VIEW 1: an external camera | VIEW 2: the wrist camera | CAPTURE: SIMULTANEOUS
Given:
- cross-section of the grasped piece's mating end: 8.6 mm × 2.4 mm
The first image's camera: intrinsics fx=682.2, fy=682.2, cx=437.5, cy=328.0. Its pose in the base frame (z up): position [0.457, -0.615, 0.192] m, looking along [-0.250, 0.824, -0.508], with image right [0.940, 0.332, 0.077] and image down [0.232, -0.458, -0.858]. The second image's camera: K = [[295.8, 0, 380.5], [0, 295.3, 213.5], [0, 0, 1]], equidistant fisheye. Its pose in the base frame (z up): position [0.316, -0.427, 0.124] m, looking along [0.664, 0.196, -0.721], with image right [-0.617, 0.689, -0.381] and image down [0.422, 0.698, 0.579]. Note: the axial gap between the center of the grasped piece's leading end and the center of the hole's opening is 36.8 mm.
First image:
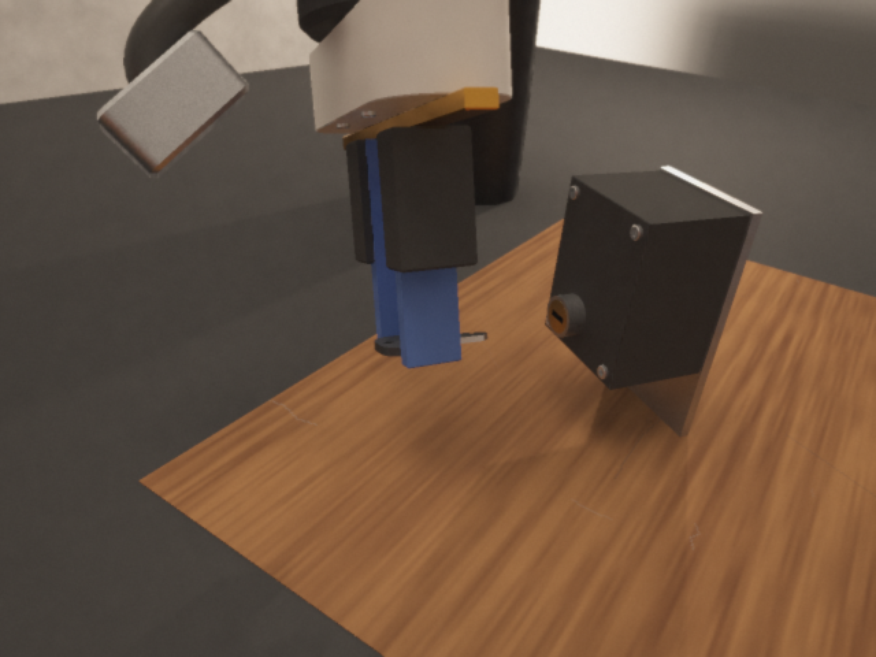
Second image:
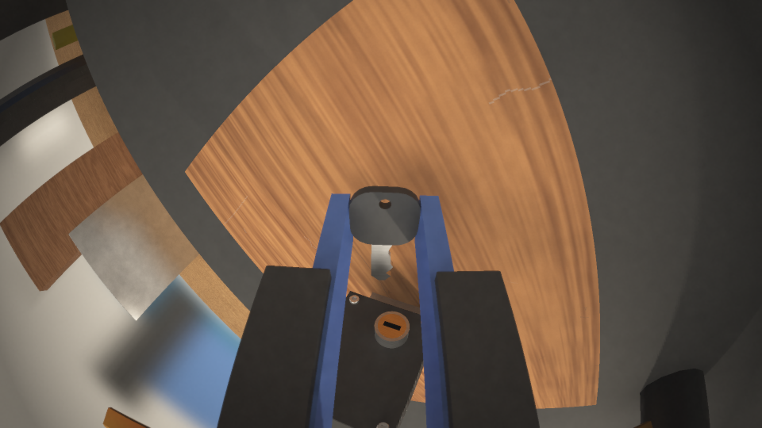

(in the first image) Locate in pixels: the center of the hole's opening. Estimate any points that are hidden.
(557, 316)
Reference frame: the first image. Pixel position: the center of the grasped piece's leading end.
(486, 335)
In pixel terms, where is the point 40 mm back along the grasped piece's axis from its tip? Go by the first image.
(390, 346)
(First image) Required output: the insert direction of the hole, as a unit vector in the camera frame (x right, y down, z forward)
[0.93, -0.13, 0.36]
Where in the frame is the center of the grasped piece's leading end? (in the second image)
(381, 277)
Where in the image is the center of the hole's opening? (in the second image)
(392, 325)
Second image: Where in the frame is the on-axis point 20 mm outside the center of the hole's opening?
(393, 304)
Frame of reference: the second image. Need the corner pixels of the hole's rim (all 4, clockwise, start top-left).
(384, 320), (401, 326), (399, 330), (382, 325)
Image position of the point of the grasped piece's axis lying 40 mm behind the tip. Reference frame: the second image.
(385, 202)
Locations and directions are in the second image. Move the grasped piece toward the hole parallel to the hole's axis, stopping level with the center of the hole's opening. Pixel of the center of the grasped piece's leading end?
(380, 321)
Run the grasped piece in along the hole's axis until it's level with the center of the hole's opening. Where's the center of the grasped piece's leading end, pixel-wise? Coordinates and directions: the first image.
(565, 323)
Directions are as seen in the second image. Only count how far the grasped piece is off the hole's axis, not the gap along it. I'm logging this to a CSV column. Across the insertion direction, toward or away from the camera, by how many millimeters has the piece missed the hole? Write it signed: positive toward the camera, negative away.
-2.0
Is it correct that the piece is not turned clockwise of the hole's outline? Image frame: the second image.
Yes
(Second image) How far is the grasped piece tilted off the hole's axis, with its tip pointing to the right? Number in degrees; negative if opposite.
-1
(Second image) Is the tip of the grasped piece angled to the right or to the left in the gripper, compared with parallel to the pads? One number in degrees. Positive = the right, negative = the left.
-1
